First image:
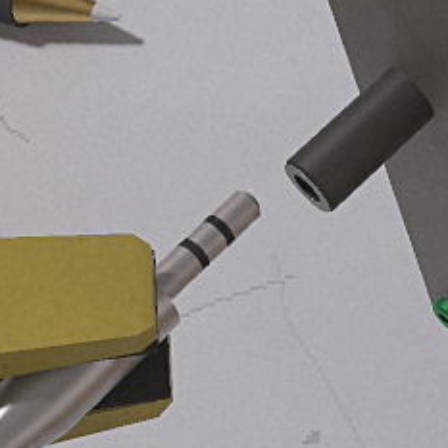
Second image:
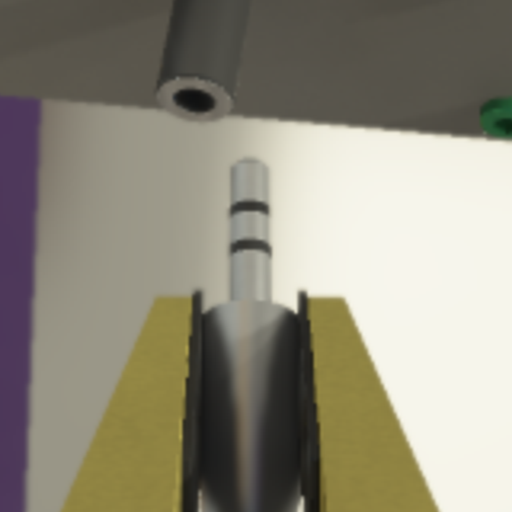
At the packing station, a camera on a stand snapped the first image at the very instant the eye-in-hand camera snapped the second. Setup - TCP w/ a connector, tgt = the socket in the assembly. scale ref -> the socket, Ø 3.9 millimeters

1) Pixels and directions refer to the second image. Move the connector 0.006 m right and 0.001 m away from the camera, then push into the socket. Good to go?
No. That move goes the wrong way. Swing the connector's back end 8 deg left and 4 deg towards the camera, pivoting on its leading end. Move the connector 0.006 m left and 0.001 m away from the camera. Then push it straight in.
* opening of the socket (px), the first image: [307, 188]
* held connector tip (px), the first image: [251, 200]
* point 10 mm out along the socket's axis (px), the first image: [235, 254]
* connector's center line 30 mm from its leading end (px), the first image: [25, 413]
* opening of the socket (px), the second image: [194, 100]
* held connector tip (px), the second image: [250, 164]
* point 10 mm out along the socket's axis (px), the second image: [176, 197]
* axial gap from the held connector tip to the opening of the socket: 0.006 m
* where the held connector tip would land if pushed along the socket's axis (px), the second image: [259, 106]
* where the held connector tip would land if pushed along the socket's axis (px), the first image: [295, 159]
